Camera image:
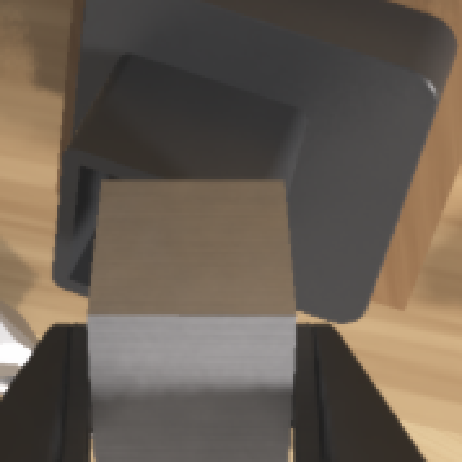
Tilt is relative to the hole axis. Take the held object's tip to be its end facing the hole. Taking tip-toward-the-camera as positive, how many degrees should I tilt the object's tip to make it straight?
18 degrees
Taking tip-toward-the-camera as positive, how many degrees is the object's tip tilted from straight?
-18 degrees
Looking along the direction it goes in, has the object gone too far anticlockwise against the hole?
Yes
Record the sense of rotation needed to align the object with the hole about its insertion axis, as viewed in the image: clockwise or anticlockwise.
clockwise
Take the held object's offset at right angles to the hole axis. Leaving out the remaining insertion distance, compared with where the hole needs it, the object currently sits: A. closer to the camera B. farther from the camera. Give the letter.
A
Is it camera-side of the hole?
Yes.
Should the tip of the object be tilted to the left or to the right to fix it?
The tip should be tilted to the right.
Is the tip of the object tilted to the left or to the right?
The tip is tilted to the left.
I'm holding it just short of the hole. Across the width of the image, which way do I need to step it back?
To the left.
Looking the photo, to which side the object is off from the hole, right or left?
Right
